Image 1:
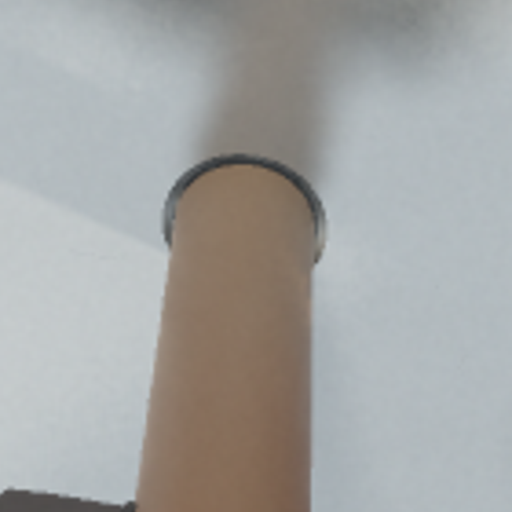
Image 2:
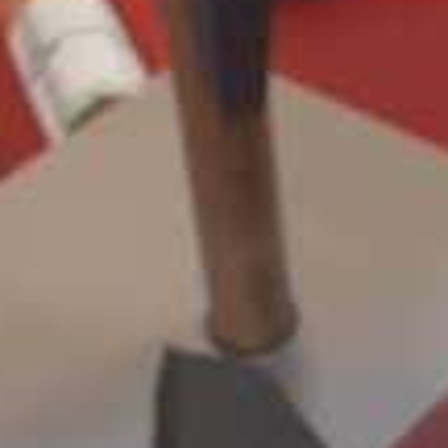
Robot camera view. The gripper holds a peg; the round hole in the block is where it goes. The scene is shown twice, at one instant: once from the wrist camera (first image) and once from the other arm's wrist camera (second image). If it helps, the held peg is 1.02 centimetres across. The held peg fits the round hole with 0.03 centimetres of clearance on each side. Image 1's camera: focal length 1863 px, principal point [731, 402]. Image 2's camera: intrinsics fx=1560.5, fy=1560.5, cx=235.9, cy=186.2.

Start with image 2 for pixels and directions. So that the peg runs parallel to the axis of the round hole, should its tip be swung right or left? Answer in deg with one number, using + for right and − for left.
+1.0

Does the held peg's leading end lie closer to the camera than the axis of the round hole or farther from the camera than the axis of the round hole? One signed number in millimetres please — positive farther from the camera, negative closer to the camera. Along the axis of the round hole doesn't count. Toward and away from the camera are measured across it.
+0.1

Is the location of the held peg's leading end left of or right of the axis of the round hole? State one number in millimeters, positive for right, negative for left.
+0.2

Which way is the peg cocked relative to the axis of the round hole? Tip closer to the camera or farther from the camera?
Farther

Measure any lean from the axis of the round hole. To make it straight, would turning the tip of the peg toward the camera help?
Yes
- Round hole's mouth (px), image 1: [245, 227]
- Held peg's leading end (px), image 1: [244, 226]
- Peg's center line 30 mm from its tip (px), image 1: [228, 449]
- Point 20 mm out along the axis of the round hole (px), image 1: [224, 367]
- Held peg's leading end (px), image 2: [251, 318]
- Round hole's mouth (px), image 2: [250, 321]
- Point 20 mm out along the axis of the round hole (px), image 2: [230, 195]
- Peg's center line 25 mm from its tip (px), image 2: [230, 161]
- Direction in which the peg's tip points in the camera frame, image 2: [0.10, 0.75, 0.65]
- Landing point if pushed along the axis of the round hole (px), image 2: [252, 320]
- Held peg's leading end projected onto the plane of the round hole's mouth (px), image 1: [245, 223]
